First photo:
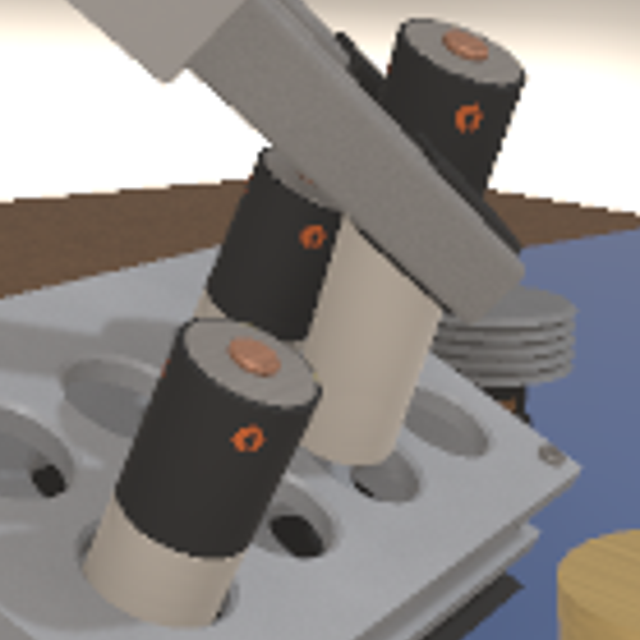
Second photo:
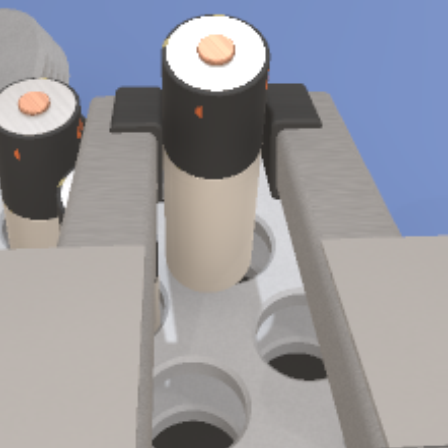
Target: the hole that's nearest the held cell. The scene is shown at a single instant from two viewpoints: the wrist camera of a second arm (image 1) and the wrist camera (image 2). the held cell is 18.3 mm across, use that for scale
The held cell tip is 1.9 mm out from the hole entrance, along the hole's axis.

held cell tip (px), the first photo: (339, 432)
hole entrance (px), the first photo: (365, 458)
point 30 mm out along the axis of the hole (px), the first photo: (444, 308)
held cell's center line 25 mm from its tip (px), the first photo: (381, 303)
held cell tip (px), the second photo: (208, 254)
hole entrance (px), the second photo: (224, 243)
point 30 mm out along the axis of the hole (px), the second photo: (228, 145)
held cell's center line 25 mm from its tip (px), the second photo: (210, 188)
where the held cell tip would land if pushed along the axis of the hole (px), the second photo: (208, 260)
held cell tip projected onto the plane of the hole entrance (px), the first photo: (335, 441)
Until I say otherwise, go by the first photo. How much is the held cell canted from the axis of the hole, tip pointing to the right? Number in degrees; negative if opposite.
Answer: +7
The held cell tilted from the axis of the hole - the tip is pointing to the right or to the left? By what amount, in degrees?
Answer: 7 degrees right
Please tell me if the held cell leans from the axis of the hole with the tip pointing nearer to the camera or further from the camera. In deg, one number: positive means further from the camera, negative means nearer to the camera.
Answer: +6
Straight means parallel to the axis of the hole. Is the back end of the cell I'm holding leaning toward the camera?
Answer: Yes.
